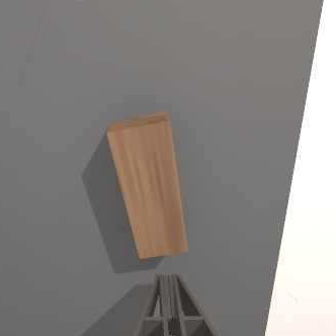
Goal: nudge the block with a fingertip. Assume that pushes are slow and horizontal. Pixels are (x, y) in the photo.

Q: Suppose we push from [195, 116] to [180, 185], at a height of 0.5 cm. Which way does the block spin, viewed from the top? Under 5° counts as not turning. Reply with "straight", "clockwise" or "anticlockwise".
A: straight
